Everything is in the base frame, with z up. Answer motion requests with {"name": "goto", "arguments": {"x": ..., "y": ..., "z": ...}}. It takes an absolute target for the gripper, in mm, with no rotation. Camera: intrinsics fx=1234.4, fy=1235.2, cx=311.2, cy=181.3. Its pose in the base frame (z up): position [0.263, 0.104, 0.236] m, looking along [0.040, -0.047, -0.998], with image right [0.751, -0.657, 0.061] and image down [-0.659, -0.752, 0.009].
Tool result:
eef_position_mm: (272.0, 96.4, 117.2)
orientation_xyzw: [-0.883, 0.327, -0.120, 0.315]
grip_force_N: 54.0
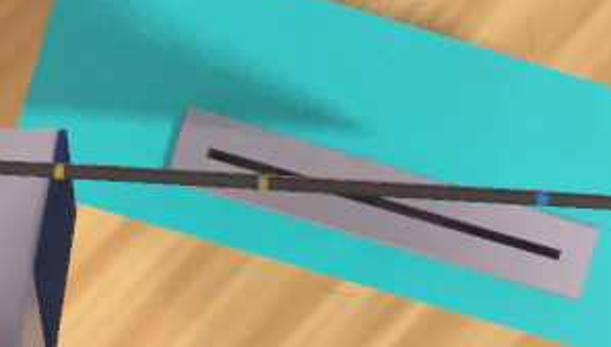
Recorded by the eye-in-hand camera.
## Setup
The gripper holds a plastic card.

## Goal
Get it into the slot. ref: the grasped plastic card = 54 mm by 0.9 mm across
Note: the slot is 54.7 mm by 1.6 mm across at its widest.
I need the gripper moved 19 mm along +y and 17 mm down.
{"name": "goto", "arguments": {"x": 272.0, "y": 115.4, "z": 100.2}}
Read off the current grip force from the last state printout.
54.0 N
